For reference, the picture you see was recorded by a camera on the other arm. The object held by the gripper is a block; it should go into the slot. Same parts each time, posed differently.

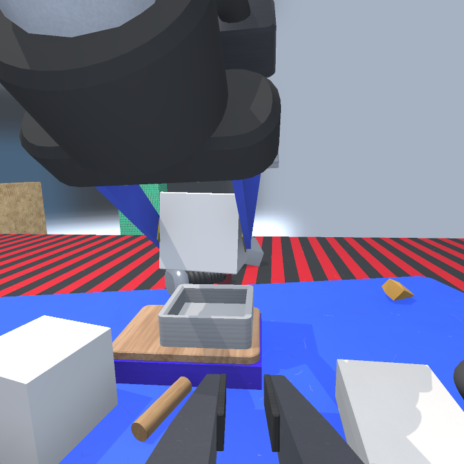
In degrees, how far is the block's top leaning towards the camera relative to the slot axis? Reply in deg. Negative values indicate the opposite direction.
-5.1

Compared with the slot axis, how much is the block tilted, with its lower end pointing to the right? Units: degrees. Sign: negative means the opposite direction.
-3.1

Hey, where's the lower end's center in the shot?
(207, 264)

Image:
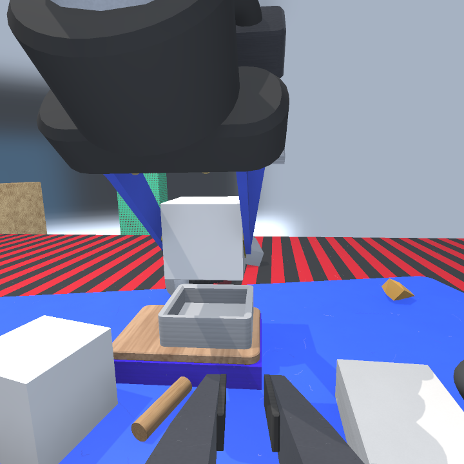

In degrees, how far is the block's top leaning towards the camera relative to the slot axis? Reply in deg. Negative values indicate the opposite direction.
0.0

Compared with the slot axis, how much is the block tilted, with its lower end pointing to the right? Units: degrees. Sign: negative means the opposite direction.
0.0

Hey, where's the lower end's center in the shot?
(209, 268)

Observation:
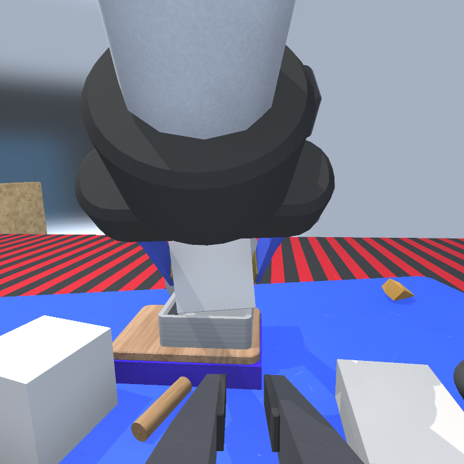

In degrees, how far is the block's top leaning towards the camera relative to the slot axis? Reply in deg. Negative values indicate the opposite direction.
-1.6

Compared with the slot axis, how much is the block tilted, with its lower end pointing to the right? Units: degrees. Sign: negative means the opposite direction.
4.0

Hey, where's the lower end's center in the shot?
(218, 296)

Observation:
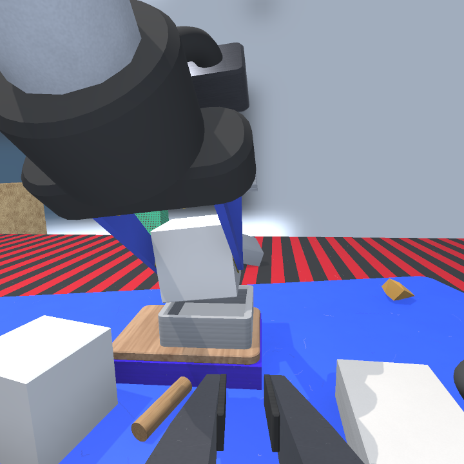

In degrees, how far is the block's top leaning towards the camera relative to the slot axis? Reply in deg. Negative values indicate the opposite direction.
-0.8

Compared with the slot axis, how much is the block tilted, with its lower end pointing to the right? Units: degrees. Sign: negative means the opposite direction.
5.7

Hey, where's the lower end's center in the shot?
(205, 286)

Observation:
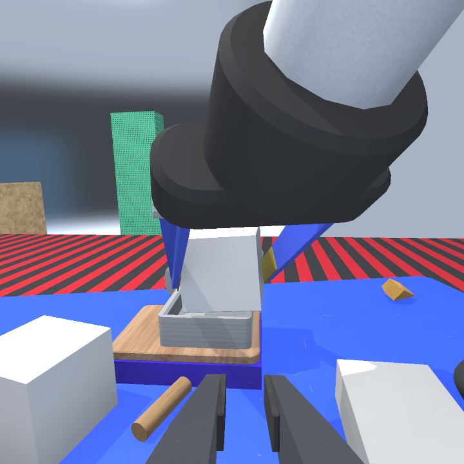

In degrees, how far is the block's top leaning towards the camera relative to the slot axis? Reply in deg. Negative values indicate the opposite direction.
-0.5

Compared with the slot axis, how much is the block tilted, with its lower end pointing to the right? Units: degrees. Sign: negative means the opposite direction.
3.9

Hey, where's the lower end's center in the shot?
(227, 296)

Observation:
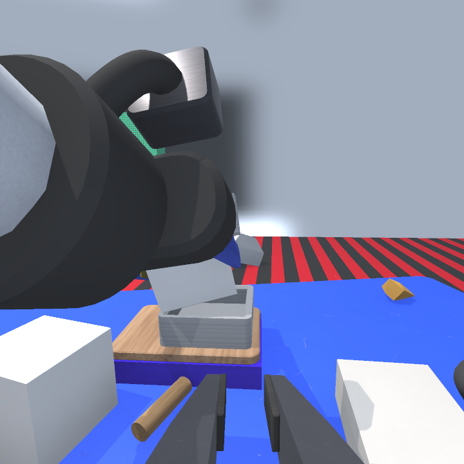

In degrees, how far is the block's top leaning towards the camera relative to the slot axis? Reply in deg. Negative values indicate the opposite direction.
12.5

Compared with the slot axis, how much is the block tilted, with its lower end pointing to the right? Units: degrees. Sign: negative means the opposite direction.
11.7

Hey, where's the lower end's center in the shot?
(198, 283)

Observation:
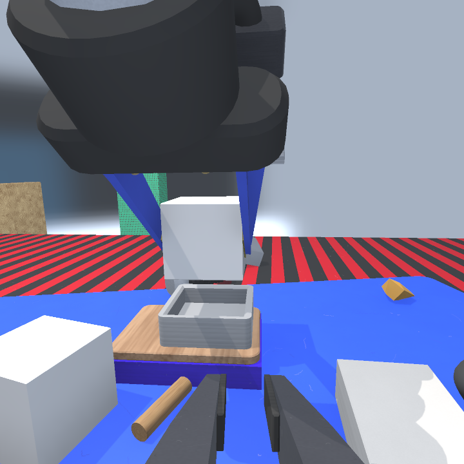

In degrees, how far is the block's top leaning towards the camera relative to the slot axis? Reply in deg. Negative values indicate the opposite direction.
0.0

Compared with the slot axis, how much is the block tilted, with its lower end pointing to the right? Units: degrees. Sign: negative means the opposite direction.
0.0

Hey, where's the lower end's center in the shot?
(209, 268)
